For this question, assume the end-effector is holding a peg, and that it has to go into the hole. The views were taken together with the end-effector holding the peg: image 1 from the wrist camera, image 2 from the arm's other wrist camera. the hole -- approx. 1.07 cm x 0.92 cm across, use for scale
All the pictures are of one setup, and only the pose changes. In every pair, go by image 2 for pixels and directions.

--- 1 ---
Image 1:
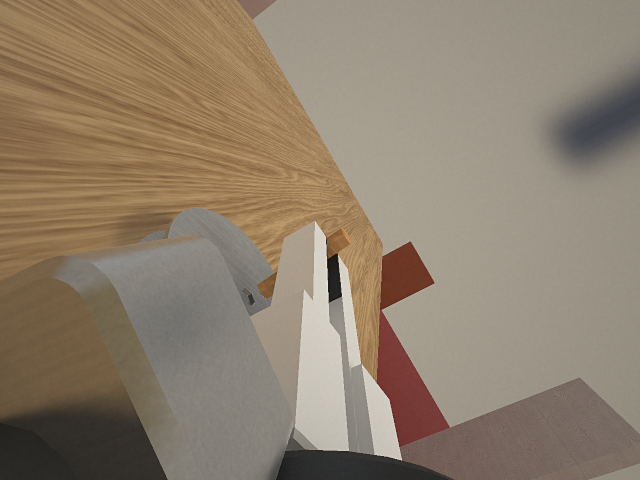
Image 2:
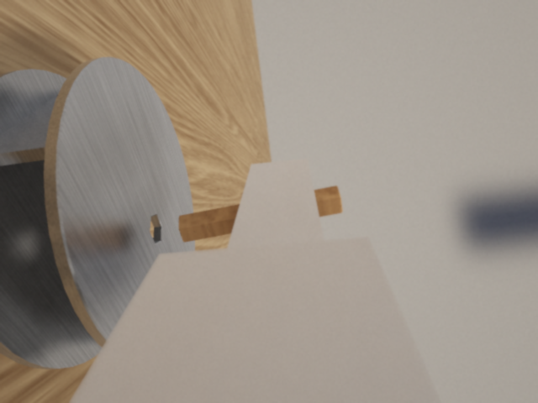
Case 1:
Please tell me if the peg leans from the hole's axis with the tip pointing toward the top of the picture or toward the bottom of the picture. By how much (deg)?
down, 4 deg
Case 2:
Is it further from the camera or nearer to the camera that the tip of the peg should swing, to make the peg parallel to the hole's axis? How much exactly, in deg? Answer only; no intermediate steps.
further, 1 deg
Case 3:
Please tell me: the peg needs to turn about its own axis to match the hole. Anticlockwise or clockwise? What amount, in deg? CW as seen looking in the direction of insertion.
anticlockwise, 9 deg

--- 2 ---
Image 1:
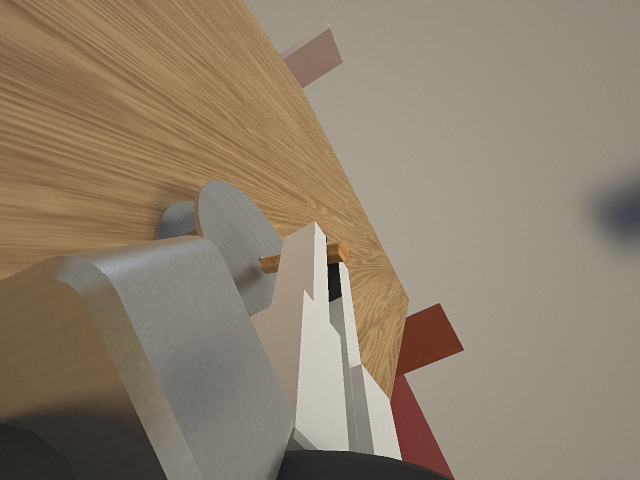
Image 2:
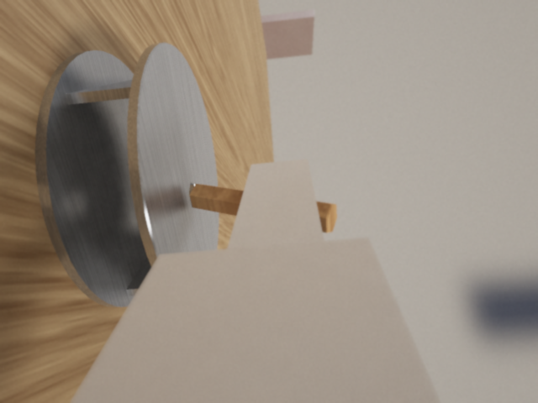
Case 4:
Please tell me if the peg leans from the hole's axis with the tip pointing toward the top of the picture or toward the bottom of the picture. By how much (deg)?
up, 11 deg
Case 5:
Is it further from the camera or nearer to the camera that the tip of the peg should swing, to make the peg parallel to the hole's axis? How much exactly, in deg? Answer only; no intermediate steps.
nearer, 25 deg
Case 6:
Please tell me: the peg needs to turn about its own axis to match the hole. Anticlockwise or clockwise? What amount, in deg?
clockwise, 6 deg
